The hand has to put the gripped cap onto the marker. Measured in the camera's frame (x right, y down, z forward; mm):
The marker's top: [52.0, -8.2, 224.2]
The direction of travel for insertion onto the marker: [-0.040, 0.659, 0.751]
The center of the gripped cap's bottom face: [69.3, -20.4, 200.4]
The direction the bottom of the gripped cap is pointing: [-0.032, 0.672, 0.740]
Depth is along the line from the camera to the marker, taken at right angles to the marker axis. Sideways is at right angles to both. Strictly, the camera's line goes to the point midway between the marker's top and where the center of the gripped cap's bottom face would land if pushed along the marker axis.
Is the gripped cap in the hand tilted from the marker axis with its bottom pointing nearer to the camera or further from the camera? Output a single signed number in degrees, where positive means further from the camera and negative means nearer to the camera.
-1
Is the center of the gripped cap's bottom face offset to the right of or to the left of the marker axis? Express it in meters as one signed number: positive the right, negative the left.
0.0175
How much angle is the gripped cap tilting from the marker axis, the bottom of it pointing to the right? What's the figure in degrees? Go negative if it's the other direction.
1
